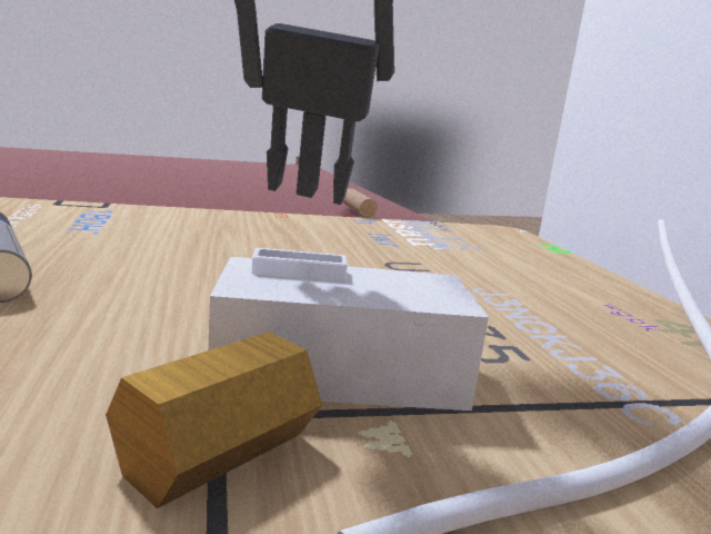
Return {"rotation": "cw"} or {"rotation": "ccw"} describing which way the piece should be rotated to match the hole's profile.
{"rotation": "ccw"}

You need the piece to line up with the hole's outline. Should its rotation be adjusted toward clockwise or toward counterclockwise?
It should be adjusted toward counterclockwise.

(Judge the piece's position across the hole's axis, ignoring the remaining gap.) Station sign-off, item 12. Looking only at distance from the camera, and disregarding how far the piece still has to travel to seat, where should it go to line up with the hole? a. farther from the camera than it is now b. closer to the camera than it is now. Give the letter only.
b

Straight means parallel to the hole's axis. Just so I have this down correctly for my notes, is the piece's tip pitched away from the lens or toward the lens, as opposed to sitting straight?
Away

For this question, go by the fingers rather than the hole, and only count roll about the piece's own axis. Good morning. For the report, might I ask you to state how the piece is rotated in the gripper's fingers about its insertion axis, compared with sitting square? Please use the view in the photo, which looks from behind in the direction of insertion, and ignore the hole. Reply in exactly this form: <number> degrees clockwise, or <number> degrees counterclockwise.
15 degrees clockwise

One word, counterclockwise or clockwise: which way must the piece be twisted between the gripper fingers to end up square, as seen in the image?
counterclockwise

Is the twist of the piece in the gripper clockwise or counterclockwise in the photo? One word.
clockwise
